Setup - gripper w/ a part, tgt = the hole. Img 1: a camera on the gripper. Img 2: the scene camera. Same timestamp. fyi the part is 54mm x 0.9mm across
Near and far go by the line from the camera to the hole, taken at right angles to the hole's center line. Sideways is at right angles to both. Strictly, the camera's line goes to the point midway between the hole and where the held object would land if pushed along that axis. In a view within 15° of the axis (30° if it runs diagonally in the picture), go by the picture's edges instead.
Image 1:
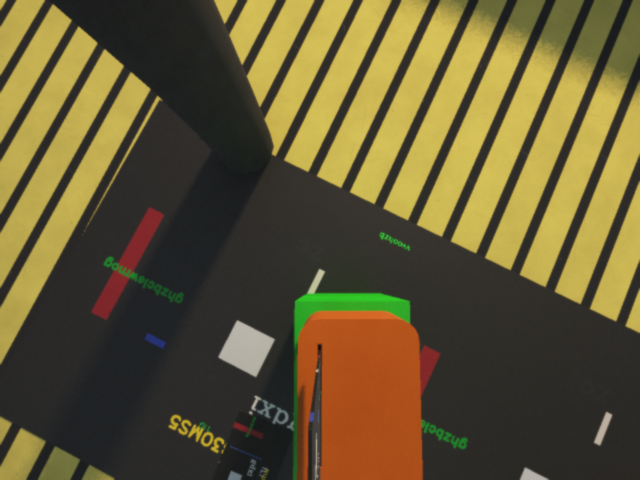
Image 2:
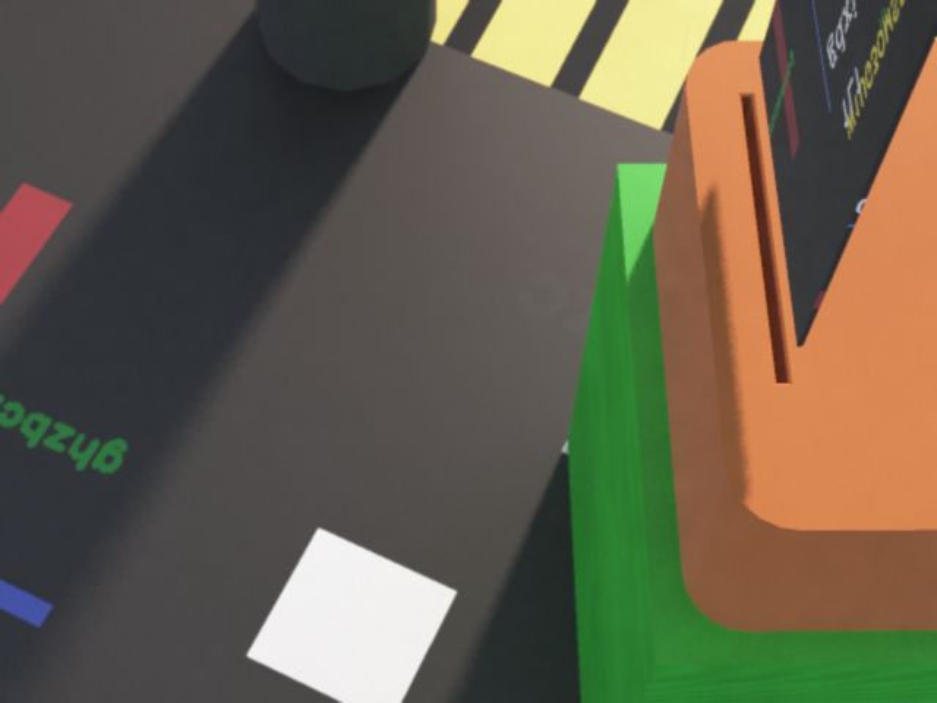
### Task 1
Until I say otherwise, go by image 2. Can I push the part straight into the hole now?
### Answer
Yes. It's lined up and straight, so slide it straight in.
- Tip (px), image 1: (319, 413)
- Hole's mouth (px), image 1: (319, 404)
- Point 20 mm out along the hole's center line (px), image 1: (317, 421)
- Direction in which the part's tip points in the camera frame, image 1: [0.00, 0.10, 0.99]
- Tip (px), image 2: (779, 195)
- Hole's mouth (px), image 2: (763, 231)
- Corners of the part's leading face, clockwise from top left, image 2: (759, 65), (764, 65), (801, 339), (795, 339)
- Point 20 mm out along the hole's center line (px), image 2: (788, 158)
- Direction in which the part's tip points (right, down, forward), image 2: [-0.03, 0.48, 0.88]
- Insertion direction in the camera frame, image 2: [-0.03, 0.48, 0.88]
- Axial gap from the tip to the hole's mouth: 10.4 mm
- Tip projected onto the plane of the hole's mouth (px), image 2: (766, 231)
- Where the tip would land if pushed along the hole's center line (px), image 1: (320, 404)
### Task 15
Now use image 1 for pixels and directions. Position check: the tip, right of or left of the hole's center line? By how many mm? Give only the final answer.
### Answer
Right, 0.5 mm
